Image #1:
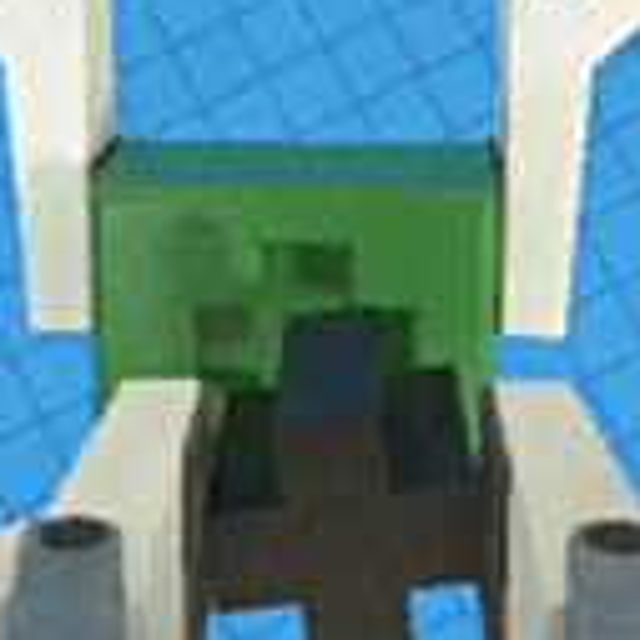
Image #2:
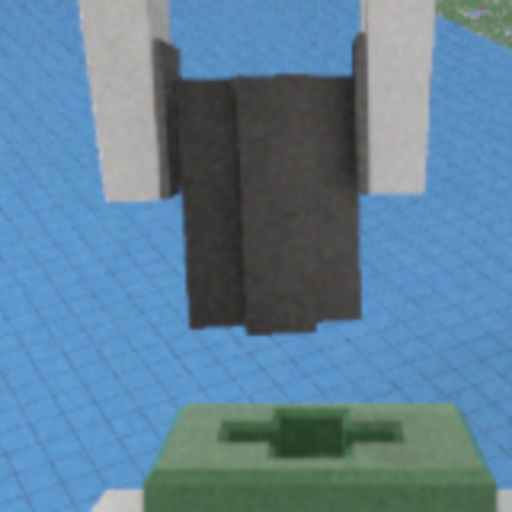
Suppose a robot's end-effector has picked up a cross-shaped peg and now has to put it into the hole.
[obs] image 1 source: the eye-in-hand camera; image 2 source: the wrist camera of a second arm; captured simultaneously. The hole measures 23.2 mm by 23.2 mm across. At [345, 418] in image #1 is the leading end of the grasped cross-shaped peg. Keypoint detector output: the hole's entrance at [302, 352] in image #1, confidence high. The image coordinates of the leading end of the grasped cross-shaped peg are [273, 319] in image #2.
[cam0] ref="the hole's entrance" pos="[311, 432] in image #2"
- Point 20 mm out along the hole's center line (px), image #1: [291, 414]
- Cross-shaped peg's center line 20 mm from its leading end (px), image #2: [267, 169]
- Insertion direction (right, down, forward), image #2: [0.00, 0.97, 0.23]
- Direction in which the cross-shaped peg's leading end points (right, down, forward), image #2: [0.03, 0.97, 0.23]
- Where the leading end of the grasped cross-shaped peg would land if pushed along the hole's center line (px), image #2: [274, 428]
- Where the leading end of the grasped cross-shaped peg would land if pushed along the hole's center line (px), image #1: [350, 370]
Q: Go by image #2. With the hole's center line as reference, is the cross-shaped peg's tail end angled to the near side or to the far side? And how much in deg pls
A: 0 degrees
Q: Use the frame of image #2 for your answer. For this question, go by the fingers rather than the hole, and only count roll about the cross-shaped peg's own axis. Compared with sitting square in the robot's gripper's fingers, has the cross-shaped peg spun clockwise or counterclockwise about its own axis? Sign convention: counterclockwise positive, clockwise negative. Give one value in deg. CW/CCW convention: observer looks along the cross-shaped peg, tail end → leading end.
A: +8
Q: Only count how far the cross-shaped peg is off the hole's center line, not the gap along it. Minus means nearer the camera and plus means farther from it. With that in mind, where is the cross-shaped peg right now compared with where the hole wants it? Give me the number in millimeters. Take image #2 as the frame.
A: +2 mm
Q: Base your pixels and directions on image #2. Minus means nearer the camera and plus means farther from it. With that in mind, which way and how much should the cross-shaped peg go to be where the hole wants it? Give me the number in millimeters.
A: -2 mm
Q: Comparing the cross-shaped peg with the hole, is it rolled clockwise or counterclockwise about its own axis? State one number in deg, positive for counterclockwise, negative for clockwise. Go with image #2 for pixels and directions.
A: +8
